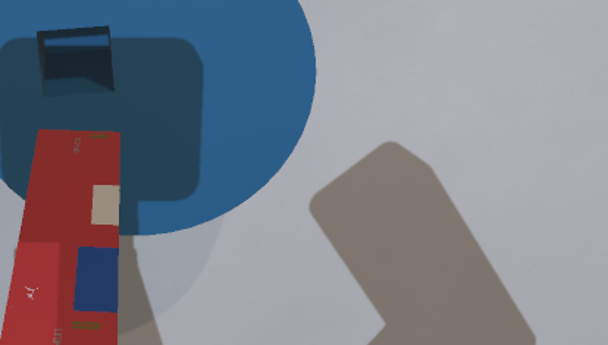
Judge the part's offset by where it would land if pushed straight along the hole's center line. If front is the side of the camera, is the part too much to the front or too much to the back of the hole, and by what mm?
Too much to the back, 7.0 mm.

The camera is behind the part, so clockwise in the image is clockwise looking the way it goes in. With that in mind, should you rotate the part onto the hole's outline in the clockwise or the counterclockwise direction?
Rotate it in the counterclockwise direction.

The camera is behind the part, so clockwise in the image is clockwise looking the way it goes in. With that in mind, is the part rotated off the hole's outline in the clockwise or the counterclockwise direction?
It's rotated off in the clockwise direction.

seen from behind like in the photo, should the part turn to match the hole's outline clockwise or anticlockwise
anticlockwise

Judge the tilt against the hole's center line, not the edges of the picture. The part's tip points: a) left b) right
b

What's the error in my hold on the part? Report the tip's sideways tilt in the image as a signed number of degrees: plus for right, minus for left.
3°

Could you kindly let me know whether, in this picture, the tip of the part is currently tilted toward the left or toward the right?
The tip is tilted toward the right.
